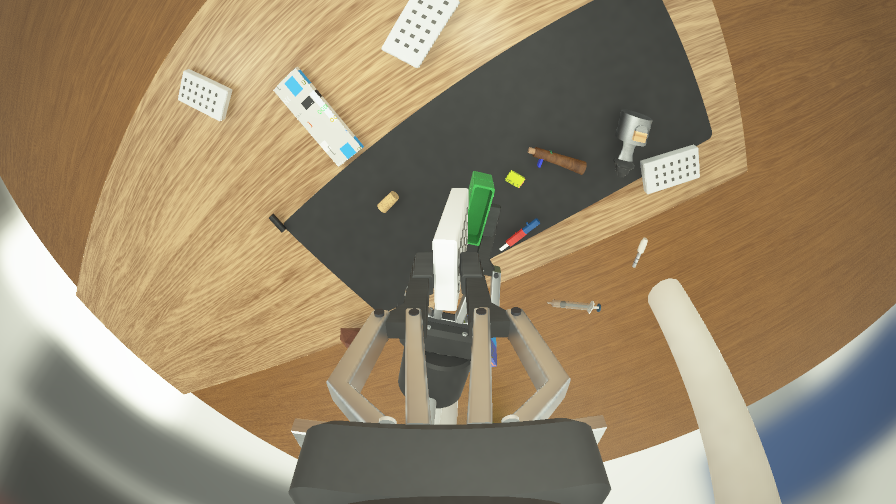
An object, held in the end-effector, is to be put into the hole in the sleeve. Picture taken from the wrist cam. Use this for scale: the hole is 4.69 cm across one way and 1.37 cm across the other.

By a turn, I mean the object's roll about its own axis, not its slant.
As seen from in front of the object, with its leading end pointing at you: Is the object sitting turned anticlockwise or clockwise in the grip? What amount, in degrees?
0°
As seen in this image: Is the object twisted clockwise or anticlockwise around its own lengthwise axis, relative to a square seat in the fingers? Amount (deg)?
0°
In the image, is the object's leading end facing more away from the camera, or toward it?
away
